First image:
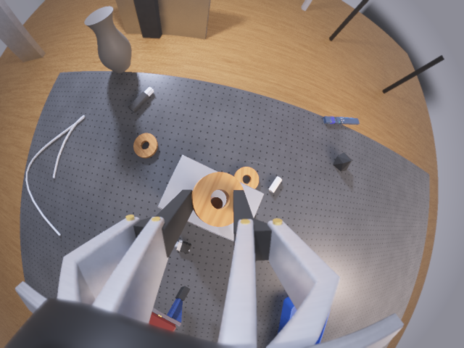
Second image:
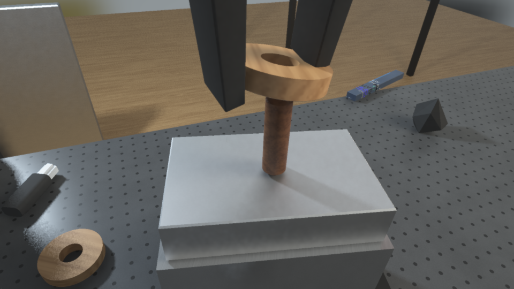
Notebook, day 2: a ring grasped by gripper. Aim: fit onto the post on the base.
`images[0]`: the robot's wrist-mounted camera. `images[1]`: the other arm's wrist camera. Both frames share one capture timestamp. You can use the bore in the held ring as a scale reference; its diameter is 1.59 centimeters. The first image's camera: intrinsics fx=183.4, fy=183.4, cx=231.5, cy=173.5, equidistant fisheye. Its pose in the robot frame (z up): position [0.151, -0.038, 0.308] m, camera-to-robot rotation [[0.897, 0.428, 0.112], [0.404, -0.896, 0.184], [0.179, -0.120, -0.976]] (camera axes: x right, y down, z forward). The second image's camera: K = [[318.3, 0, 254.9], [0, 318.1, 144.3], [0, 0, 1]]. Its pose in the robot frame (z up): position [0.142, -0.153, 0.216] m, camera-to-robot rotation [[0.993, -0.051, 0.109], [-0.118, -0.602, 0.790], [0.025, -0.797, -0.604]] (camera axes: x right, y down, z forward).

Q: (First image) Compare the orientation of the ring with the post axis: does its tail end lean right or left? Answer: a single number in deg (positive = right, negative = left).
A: 11

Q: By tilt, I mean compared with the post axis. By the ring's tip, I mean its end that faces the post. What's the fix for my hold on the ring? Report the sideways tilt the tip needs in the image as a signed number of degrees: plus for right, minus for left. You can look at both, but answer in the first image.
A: 11°

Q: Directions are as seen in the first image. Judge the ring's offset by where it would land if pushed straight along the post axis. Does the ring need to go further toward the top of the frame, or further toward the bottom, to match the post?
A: Further toward the bottom

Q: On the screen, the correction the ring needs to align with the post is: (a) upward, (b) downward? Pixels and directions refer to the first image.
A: (b) downward

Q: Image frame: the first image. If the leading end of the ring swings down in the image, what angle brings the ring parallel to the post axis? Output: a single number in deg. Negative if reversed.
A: -1
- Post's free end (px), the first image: [216, 203]
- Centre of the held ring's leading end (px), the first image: [217, 199]
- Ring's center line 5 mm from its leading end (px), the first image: [219, 199]
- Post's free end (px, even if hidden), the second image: [279, 94]
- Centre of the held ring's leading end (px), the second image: [275, 79]
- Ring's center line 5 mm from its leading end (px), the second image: [278, 67]
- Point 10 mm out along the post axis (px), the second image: [281, 72]
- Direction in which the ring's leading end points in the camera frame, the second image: [-0.18, 0.85, 0.50]
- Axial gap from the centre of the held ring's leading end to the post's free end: 5.0 mm
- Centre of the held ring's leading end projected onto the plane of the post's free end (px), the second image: [274, 90]
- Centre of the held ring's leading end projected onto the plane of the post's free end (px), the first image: [216, 199]
